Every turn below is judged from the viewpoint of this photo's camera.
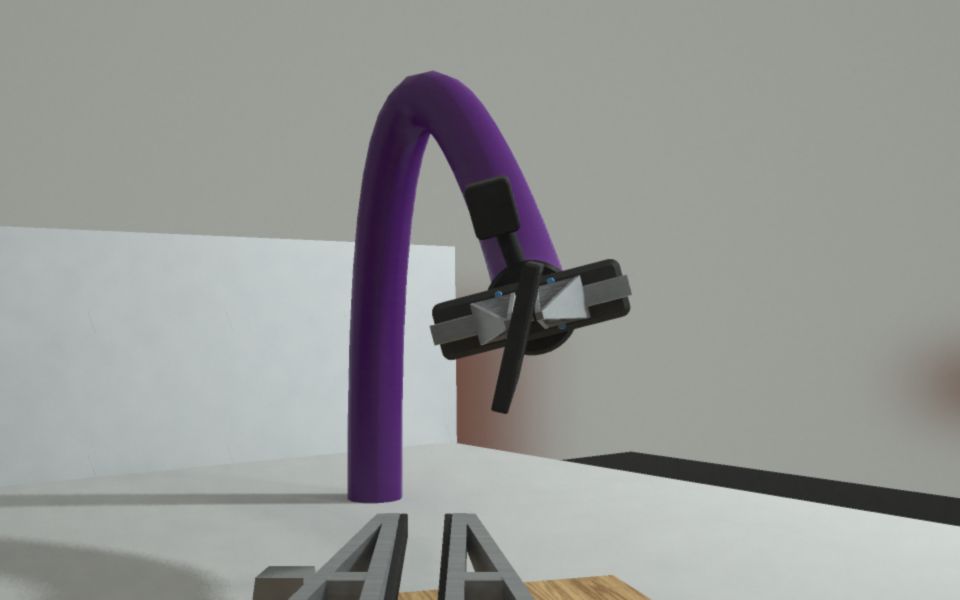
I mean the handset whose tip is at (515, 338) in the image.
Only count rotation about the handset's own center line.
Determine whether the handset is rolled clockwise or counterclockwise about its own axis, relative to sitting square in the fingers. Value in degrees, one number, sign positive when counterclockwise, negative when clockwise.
-27

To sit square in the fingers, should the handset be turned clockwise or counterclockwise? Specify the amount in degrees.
counterclockwise, 27°
